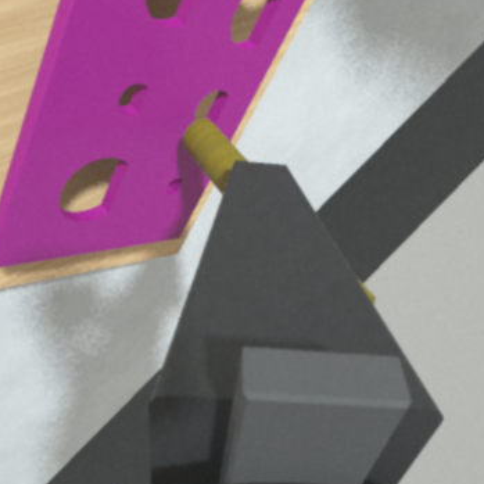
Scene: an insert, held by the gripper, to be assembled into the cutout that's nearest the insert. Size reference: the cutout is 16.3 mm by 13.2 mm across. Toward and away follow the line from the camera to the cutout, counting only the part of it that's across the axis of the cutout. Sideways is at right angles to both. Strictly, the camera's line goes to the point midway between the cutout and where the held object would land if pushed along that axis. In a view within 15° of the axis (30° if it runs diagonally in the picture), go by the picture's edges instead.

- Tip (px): (201, 136)
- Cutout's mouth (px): (212, 109)
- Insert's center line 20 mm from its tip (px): (227, 166)
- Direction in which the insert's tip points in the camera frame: [-0.49, -0.58, 0.65]
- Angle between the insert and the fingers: 29°
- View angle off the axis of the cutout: 52°
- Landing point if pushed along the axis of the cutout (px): (187, 123)
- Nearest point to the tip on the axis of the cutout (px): (226, 122)

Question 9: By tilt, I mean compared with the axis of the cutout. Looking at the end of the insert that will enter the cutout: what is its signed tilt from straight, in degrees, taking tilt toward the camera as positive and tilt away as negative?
-13°

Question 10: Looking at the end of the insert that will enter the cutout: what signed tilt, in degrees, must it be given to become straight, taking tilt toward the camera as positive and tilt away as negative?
13°

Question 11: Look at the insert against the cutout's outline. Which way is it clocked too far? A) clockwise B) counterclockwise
B

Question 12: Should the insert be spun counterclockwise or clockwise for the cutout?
Clockwise

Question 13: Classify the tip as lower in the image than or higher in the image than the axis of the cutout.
Lower

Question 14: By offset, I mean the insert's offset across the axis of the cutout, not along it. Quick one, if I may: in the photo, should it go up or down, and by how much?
Up, 9.8 mm

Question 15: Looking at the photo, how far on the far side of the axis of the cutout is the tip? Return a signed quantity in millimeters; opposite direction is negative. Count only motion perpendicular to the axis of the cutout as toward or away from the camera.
-5.7

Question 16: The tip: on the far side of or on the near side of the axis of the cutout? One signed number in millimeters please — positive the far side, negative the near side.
-5.7
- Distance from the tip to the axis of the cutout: 11.3 mm
